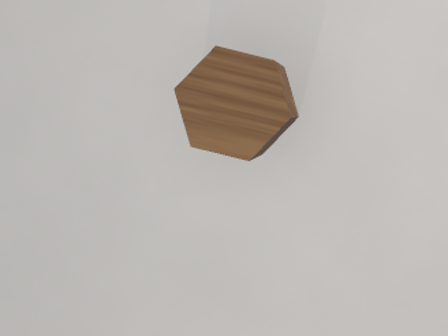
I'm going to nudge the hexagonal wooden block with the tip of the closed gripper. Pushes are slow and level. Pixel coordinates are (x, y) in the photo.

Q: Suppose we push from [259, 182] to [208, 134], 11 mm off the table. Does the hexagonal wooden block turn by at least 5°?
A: Yes
